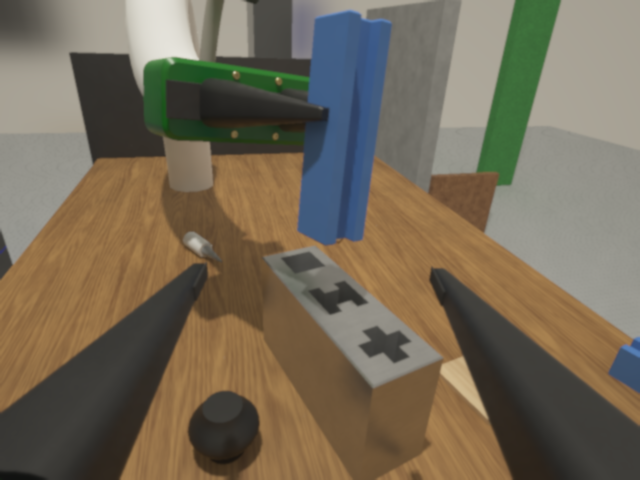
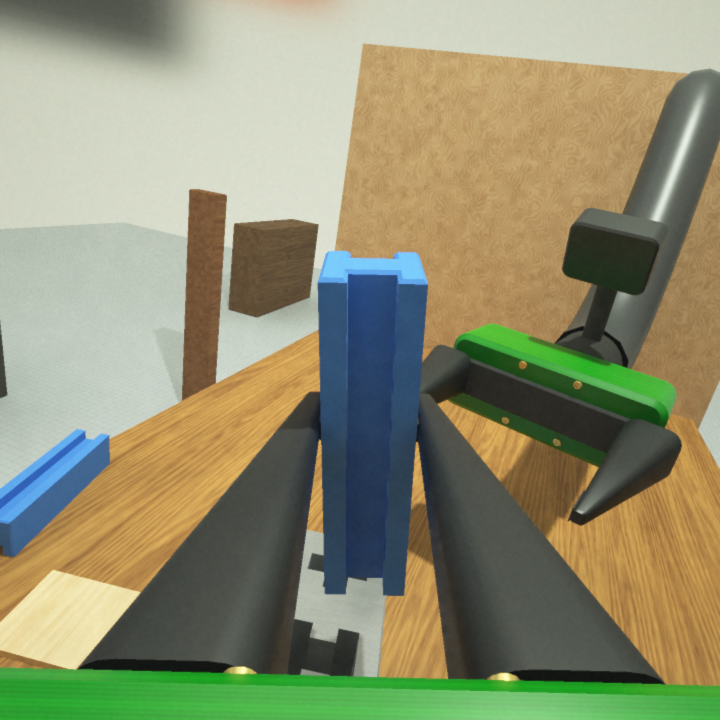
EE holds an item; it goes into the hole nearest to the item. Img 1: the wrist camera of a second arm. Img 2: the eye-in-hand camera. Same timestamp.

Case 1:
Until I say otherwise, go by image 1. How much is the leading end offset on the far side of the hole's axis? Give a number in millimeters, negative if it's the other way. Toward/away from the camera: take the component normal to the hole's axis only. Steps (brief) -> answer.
Image 1: leading end at (329, 236), hole at (337, 296)
Image 2: leading end at (364, 565), hole at (319, 655)
Let g be the gap along the axis, d the offset away from image 1's camera, and s the offset to the right in image 1
s ≈ -7.9 mm
In image 1 it looks 34.6 mm out along the axis: 0.82 g + 0.57 d + 0.01 s = 34.6
In image 2 it looks 31.5 mm out along the axis: 0.64 g - 0.63 d + 0.45 s = 31.5
Solving: g = 47.5 mm, d = -7.4 mm
Answer: -7.4

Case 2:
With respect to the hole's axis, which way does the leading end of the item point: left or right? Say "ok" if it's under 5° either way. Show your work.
Leading end at (329, 236)
50 mm back along its center line: (338, 151)
If it were straight, that would be at (334, 153)
The difference has a component of 3.8 px right
At about 1.83 px/mm, that's 3.8 / 1.83 = 2.1 mm
Its back end leans asin(2.1 / 50) = 2° that way, so its leading end points left
Answer: ok

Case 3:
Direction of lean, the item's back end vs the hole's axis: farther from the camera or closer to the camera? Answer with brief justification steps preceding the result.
If it were straight, the item would be seen about 64° from end-on
It's seen about 73° from end-on
Its back end leans 73 - 64 = 9° farther from the camera, so its leading end points closer to the camera
Answer: farther

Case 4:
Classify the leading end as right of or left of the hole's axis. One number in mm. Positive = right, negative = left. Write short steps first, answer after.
Leading end at (329, 236), hole at (337, 296)
Gap along the axis ≈ 47.5 mm
Pushed straight in, it lands at (325, 302)
Its miss has a component of 12.1 px left
Scale that way ≈ 1.53 px/mm
Offset = 12.1 / 1.53 = 7.9 mm
Answer: -7.9

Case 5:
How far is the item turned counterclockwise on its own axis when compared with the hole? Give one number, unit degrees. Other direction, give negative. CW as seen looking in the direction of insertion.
+6

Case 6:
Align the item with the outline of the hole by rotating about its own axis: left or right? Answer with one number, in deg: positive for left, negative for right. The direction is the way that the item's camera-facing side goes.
+6

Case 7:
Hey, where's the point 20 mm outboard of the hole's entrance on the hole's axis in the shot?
(339, 270)

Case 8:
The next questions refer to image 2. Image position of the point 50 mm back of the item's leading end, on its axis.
(367, 457)

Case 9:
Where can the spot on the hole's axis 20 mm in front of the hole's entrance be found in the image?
(325, 618)

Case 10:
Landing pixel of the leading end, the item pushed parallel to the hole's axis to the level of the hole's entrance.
(346, 656)

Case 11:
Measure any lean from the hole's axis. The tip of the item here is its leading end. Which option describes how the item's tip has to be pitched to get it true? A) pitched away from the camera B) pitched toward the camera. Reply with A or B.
B
